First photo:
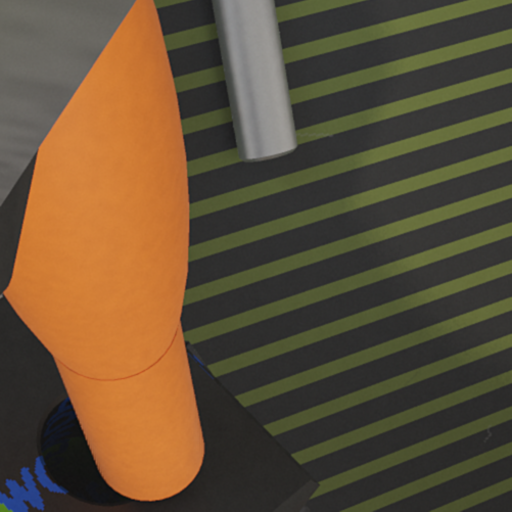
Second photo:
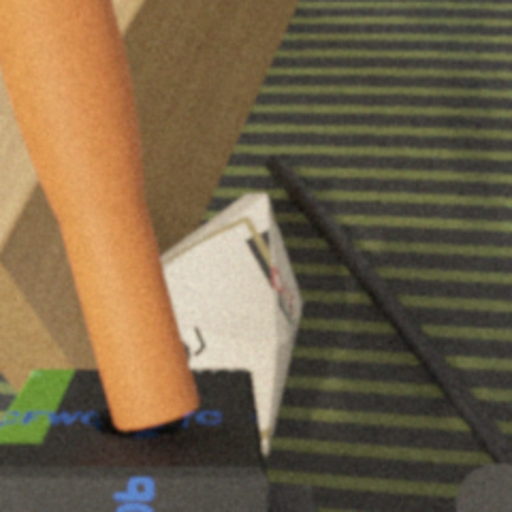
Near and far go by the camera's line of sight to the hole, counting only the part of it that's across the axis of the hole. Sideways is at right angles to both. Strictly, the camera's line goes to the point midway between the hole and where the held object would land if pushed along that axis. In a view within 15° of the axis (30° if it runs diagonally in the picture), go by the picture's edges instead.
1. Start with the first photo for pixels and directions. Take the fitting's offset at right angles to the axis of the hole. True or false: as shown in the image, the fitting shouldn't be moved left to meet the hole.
False

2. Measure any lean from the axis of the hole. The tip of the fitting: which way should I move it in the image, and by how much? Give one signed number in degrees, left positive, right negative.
15.8°

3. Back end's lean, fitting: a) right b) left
b

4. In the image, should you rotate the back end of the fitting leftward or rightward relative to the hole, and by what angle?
Rightward, 15.8°

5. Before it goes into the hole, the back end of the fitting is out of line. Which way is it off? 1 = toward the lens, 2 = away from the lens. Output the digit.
1
